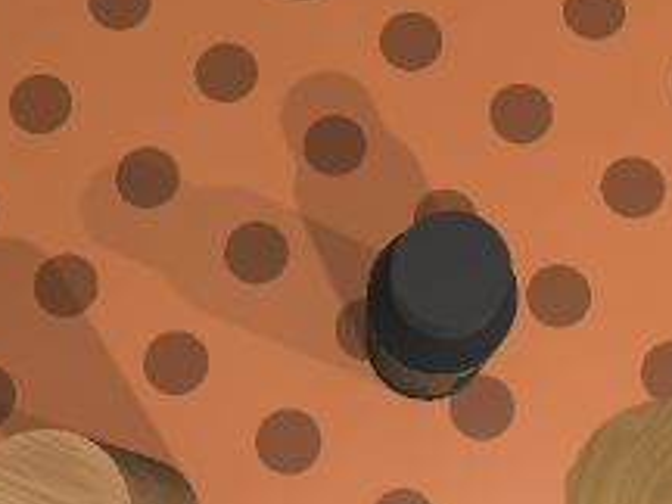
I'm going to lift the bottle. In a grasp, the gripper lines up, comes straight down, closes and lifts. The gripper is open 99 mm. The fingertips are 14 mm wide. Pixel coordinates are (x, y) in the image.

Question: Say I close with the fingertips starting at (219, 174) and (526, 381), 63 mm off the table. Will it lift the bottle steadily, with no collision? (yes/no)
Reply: yes
